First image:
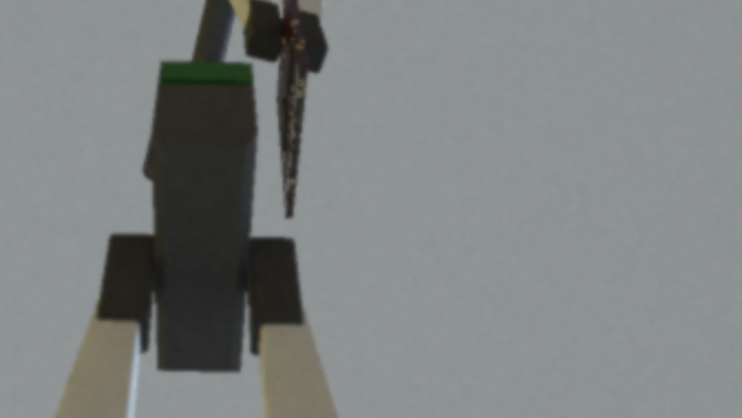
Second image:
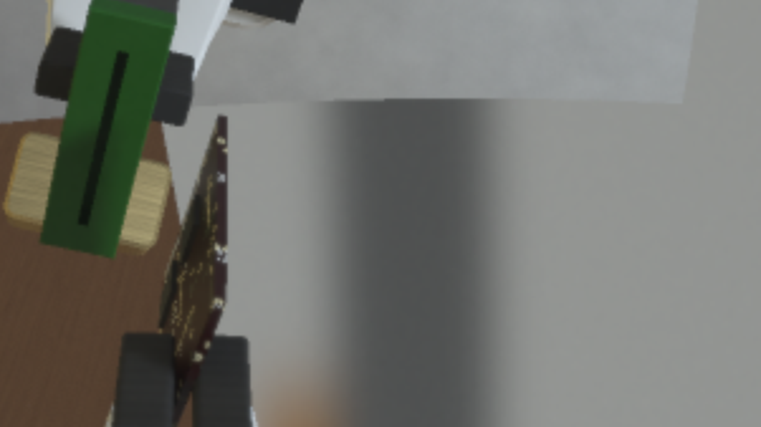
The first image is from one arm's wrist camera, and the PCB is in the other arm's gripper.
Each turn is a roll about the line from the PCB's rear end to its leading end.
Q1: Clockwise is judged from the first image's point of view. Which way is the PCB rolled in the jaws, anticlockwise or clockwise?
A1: anticlockwise
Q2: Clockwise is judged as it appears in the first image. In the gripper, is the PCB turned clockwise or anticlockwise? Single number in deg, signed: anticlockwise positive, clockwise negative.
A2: 13
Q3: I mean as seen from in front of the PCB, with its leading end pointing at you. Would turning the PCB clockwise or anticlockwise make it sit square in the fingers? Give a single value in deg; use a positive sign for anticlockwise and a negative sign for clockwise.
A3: -13
